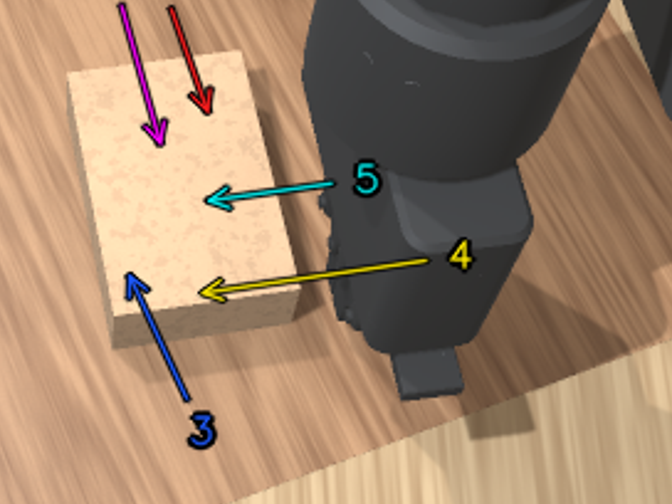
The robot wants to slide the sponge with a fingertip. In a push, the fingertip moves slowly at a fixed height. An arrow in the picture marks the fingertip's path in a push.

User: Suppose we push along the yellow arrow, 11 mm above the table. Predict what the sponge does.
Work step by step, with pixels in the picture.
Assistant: The push goes from (426, 260) to (202, 292).
In the picture, it goes mostly left.
The center of mass is at (177, 196).
The push's line passes below the center of mass.
Pushing left, below the center of mass, turns it clockwise.
Answer: It slides, and turns clockwise by about 30° (seen from above).
